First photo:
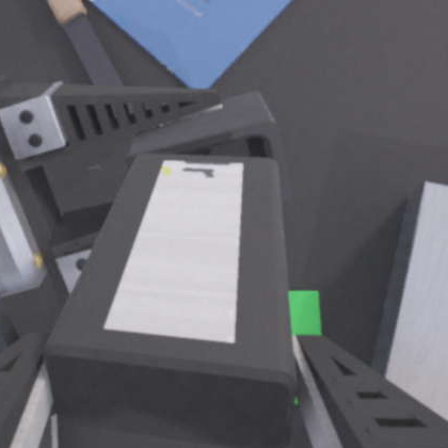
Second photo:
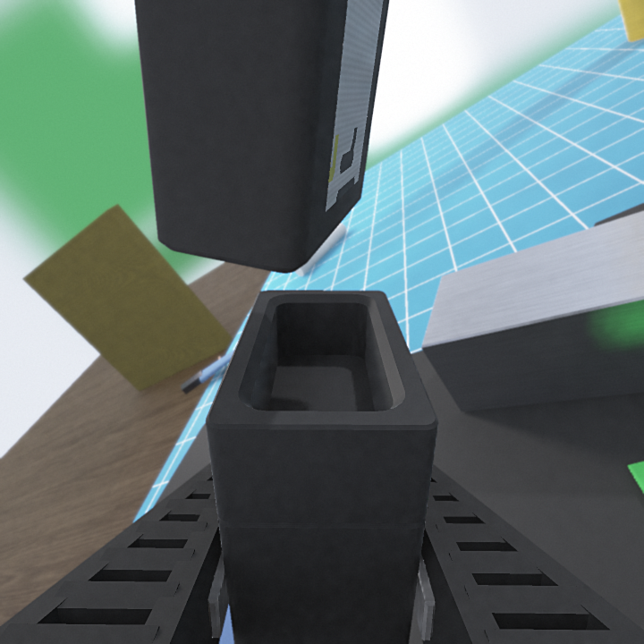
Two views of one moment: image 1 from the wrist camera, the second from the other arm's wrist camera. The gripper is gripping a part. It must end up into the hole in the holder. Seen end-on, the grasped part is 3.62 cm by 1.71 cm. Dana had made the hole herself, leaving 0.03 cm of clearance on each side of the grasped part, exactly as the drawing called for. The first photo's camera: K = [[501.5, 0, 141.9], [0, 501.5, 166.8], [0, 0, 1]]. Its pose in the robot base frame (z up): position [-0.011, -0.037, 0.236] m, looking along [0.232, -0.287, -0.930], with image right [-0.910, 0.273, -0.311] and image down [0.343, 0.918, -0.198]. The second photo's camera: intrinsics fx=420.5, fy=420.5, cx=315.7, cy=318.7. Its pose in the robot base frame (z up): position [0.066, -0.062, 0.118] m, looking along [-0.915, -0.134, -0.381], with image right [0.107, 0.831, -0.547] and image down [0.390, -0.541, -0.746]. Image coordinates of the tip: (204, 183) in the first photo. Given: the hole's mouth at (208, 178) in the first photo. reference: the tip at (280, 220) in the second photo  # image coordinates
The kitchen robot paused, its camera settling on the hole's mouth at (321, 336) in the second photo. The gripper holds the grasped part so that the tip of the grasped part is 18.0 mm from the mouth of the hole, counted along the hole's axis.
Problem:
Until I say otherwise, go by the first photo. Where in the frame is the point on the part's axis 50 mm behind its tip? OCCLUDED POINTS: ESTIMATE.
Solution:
(179, 320)
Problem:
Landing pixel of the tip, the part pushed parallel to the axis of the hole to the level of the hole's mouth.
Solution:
(204, 160)
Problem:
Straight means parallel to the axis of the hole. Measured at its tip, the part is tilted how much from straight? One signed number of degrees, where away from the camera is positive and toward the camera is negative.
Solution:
-7°
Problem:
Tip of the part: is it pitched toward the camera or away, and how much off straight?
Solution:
Toward, 7°
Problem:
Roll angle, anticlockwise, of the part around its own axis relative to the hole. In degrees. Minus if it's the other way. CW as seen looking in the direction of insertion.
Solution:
-15
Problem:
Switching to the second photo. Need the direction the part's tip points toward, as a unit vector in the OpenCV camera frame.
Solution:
[-0.09, 0.86, 0.50]
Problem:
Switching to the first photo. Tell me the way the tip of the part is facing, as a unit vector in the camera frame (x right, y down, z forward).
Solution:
[0.20, -0.45, 0.87]
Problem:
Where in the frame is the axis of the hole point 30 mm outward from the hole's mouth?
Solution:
(210, 223)
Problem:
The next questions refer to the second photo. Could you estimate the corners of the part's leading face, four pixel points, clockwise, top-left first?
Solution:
(163, 249), (274, 188), (356, 201), (292, 275)
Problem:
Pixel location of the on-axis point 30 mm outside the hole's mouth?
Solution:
(322, 125)
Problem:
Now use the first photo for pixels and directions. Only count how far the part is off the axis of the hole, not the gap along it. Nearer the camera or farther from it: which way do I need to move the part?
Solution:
Farther from it.
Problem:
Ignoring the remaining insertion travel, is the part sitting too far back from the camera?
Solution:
No.
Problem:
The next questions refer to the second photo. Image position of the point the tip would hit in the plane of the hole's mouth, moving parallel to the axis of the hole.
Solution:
(284, 335)
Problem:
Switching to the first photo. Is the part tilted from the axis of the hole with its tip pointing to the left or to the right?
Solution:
Right
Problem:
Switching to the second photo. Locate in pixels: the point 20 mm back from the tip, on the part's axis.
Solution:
(289, 52)
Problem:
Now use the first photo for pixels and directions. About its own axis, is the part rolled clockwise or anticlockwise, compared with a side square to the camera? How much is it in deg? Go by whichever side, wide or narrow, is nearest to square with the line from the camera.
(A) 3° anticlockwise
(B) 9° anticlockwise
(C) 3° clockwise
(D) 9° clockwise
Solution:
B
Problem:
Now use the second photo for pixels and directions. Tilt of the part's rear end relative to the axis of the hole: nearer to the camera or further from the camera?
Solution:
Nearer
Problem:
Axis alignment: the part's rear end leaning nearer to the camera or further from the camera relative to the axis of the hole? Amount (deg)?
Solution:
Nearer, 7°
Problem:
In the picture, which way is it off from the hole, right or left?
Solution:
left
